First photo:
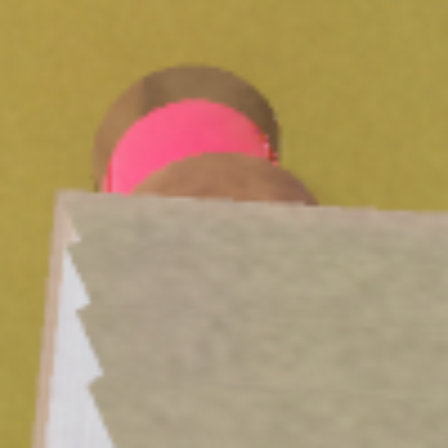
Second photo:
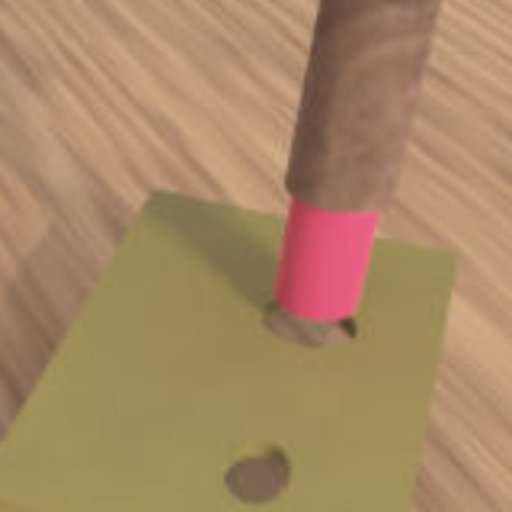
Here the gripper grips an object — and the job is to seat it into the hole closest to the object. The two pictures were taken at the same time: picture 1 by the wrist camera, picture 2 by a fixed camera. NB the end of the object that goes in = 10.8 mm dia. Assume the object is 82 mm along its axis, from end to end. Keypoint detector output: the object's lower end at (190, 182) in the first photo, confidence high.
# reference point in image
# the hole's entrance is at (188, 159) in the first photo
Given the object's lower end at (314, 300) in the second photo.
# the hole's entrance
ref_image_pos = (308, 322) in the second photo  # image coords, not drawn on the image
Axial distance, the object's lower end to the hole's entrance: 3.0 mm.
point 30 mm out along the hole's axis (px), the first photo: (231, 312)
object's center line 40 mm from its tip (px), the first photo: (266, 424)
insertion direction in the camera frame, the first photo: [0.04, -0.42, 0.91]
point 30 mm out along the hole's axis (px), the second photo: (360, 106)
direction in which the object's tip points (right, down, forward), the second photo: [-0.04, 0.82, 0.57]
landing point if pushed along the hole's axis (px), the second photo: (309, 320)
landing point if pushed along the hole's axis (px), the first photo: (187, 169)

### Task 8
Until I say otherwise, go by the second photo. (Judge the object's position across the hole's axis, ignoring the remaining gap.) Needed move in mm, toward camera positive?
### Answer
1 mm

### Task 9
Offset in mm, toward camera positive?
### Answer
-1 mm

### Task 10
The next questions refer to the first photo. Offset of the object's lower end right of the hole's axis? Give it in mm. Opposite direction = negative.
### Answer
0
